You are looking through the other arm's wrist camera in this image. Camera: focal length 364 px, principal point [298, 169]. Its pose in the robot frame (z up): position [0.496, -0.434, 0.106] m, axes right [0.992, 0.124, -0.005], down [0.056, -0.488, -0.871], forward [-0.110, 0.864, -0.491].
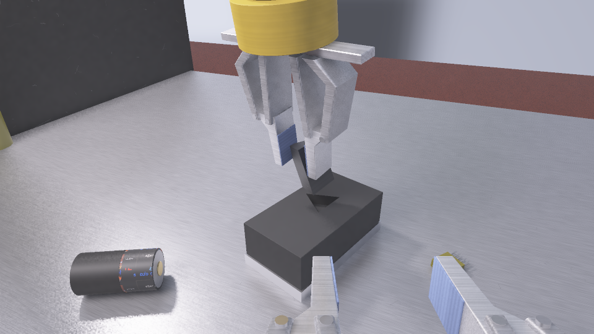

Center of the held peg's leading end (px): [316, 186]
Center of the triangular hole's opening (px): [321, 200]
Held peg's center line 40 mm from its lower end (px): [302, 144]
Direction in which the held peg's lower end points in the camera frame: [0.31, 0.90, 0.29]
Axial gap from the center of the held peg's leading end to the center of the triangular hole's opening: 16.5 mm
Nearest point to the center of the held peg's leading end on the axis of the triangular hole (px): [321, 185]
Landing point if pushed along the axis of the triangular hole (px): [316, 202]

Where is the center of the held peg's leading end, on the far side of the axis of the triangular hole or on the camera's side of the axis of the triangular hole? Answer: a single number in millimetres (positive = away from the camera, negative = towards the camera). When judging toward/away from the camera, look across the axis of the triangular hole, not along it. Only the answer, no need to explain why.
-2.9

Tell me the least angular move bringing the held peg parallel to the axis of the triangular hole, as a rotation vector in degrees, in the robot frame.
[9, 19, 0]

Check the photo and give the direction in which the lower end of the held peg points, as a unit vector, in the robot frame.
[0.33, -0.15, -0.93]

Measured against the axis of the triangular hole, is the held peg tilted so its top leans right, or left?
Left

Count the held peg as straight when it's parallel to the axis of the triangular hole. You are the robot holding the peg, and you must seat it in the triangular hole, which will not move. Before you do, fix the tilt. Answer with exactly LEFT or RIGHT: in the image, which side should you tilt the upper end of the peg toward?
RIGHT

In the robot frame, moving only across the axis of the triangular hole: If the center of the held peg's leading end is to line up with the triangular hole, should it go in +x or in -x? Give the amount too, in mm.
+x, 4.3 mm

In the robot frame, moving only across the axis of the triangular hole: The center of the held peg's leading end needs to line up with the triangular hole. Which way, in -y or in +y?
+y

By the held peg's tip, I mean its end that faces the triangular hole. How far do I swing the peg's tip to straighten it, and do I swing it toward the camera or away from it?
10.5°, away from the camera

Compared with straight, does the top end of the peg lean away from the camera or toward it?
away
